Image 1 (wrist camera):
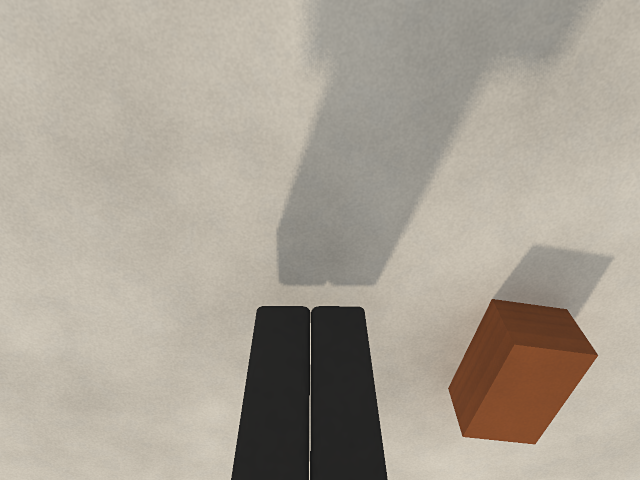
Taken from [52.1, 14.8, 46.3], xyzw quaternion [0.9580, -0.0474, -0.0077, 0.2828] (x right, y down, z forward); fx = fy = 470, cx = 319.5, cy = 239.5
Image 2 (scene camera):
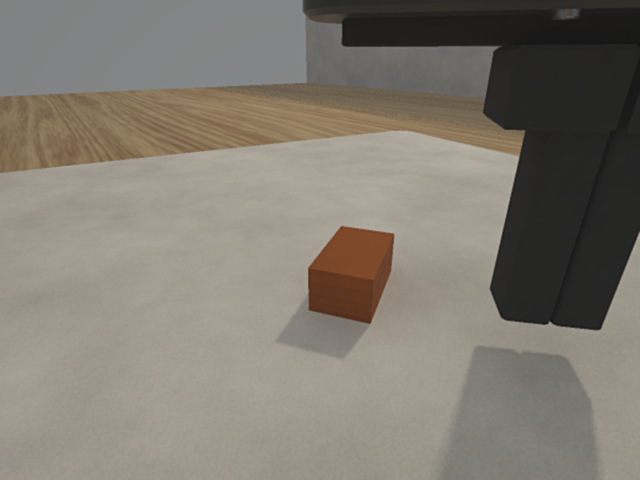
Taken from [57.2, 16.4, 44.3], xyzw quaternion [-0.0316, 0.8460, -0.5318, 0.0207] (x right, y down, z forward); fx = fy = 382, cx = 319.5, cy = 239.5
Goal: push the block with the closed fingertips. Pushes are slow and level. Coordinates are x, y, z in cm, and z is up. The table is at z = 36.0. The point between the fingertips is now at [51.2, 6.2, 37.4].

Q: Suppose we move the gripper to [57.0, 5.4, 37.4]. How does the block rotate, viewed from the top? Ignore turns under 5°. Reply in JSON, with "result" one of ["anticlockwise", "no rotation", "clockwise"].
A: {"result": "clockwise"}
